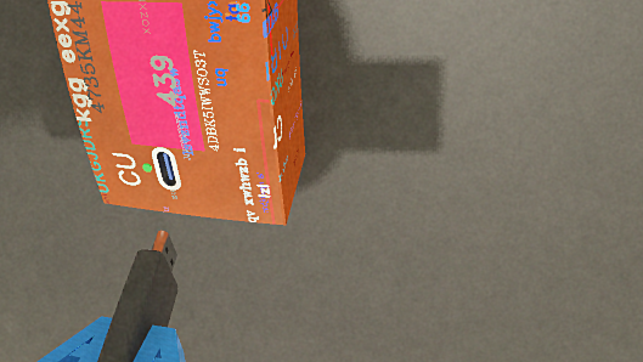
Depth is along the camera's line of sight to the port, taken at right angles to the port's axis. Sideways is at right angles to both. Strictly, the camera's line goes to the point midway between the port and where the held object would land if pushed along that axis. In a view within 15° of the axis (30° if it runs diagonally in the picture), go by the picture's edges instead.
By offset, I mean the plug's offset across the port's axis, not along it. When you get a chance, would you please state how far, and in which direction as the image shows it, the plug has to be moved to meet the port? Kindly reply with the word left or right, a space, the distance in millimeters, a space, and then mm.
left 7.1 mm
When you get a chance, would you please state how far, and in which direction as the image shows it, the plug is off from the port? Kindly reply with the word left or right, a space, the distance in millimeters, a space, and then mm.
right 7.1 mm
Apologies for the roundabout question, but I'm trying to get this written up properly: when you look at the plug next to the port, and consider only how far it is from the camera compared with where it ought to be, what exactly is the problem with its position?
It's too far from the camera
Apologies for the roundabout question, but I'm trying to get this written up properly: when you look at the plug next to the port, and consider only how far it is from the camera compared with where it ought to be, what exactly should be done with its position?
Move it closer to the camera
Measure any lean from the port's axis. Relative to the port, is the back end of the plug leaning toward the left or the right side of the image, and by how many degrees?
Toward the right side, 4 degrees
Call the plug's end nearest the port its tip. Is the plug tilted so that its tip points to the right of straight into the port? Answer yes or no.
no
